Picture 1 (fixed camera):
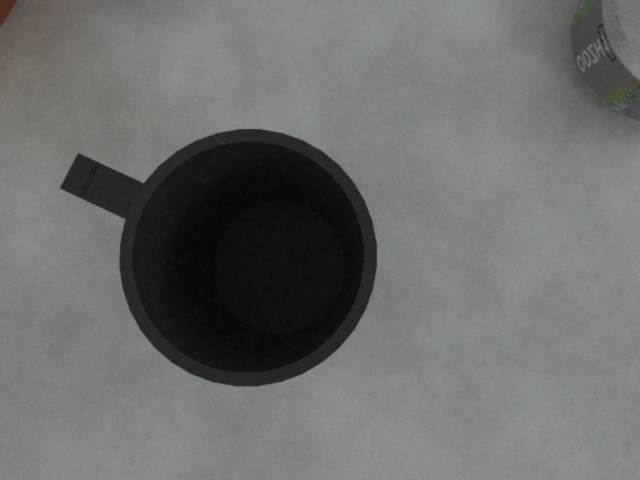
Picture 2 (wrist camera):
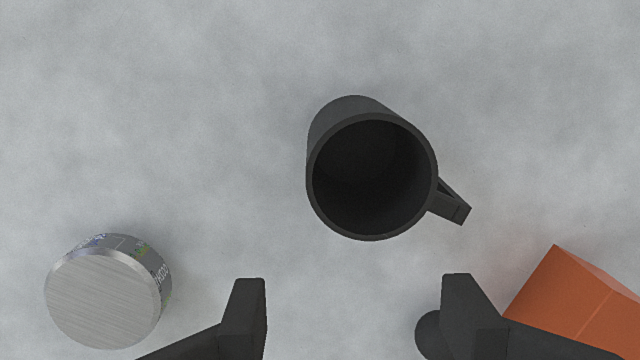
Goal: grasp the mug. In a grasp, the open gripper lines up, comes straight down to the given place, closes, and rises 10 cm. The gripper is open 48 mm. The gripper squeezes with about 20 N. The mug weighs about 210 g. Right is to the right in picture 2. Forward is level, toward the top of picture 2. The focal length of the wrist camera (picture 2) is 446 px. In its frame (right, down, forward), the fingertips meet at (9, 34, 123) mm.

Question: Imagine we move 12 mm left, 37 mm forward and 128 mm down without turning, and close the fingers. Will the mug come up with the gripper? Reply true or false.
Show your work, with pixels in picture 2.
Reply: Open fingertips: (265, 113) and (355, 112)
Their height above the table: 88 mm
Way in: a finger hits the mug at (367, 112).
Answer: false

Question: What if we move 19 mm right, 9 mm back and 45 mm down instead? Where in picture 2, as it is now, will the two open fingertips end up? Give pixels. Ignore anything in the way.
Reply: (329, 261) and (455, 258)

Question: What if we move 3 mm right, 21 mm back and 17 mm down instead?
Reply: (281, 333) and (428, 329)
